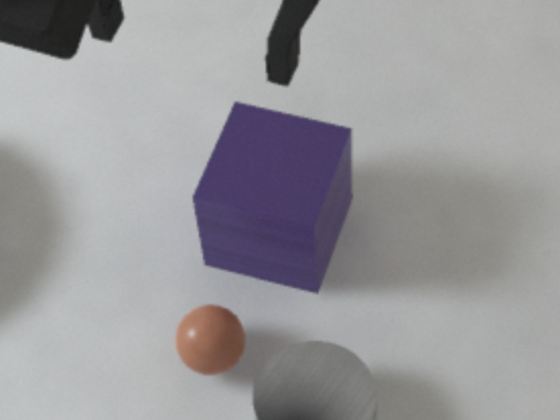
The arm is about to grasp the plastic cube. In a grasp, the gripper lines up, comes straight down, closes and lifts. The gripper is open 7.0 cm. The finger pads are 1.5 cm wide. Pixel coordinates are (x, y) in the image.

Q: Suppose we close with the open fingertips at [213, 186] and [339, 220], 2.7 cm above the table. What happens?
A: It's held firmly, and lifts cleanly.
